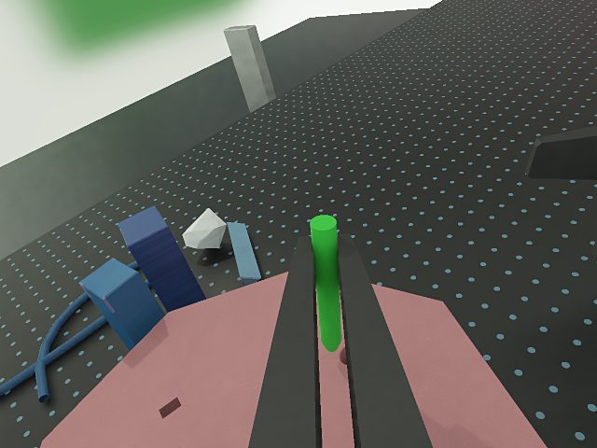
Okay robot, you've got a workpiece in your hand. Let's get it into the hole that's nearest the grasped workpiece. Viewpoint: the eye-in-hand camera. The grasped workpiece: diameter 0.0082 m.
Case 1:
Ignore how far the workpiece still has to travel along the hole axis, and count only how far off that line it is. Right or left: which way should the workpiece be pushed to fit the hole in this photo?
It should be pushed to the right.
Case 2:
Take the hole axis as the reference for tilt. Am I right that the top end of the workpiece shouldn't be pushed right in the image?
Yes
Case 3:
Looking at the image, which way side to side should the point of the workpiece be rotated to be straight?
Right
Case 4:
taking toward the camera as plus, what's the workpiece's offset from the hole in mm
-2 mm
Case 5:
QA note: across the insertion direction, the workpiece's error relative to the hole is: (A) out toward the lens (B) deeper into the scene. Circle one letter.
B
